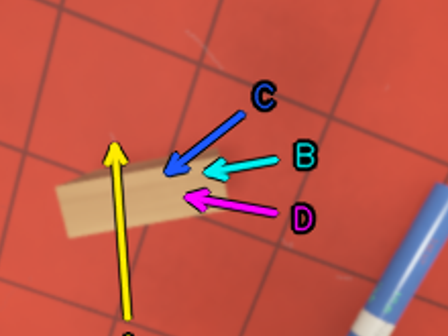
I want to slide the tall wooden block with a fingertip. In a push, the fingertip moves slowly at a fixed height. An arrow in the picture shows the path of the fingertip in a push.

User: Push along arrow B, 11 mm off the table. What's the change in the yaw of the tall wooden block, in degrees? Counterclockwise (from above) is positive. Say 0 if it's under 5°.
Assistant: 0

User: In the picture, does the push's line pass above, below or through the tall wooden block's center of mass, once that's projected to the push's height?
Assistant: Through it

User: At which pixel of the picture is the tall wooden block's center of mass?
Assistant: (152, 186)

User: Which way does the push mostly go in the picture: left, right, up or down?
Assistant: left
